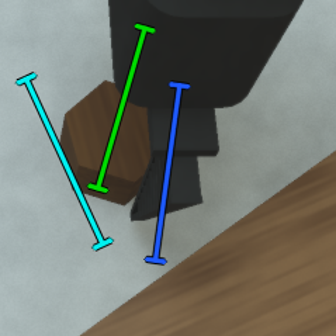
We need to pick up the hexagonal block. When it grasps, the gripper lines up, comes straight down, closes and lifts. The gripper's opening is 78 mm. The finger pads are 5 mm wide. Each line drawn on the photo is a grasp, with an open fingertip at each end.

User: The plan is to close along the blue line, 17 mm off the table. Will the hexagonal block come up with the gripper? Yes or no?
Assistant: No
